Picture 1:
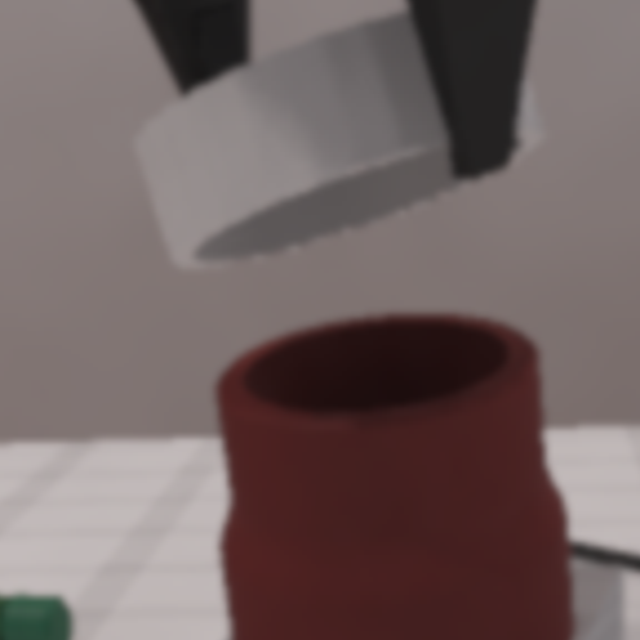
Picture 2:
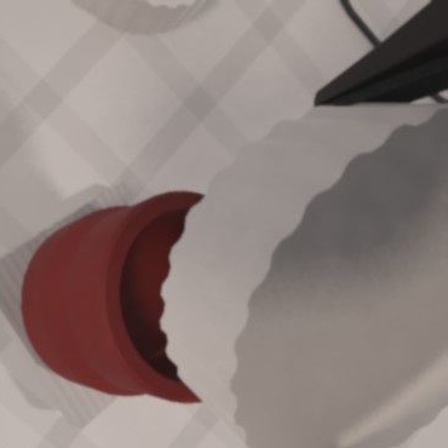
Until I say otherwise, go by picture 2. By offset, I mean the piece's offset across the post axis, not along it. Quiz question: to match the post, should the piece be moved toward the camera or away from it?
Toward it

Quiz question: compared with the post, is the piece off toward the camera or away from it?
Away from it

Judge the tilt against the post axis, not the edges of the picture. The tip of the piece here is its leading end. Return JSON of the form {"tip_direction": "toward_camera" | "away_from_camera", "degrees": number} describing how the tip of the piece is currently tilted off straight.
{"tip_direction": "away_from_camera", "degrees": 6}

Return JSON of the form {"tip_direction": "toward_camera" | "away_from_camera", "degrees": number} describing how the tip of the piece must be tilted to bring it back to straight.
{"tip_direction": "toward_camera", "degrees": 6}

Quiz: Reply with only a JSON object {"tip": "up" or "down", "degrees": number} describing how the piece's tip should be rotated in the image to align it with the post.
{"tip": "down", "degrees": 25}

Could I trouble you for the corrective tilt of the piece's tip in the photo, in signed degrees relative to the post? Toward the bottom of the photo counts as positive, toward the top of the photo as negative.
+25°

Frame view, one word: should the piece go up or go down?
down

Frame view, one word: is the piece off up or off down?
up

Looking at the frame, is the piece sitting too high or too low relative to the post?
Too high
